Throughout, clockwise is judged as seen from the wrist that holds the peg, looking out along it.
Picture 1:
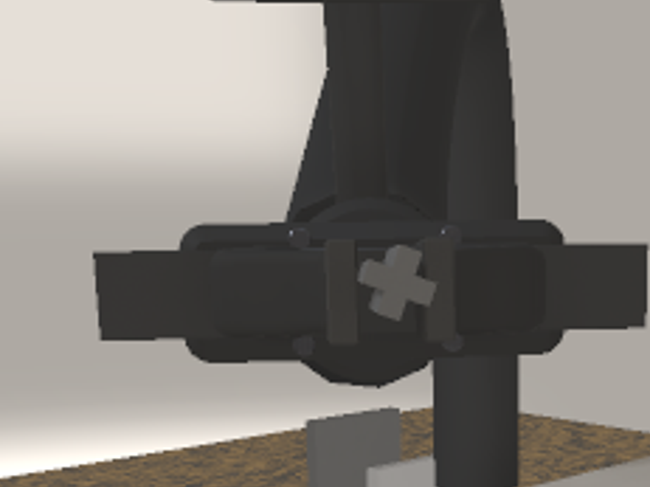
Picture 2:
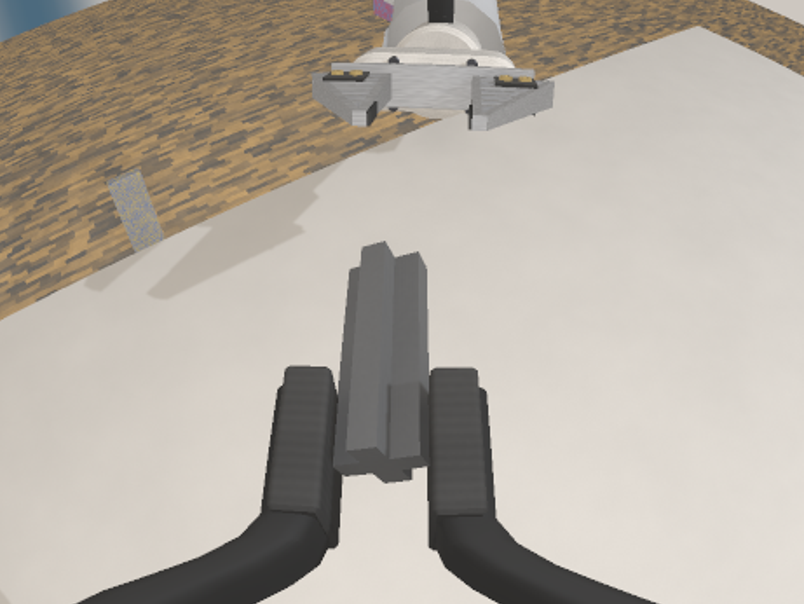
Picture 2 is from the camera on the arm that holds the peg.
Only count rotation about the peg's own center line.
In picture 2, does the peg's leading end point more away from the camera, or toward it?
away
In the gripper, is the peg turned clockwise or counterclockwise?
counterclockwise
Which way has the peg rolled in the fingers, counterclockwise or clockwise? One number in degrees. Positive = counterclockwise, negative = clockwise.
20
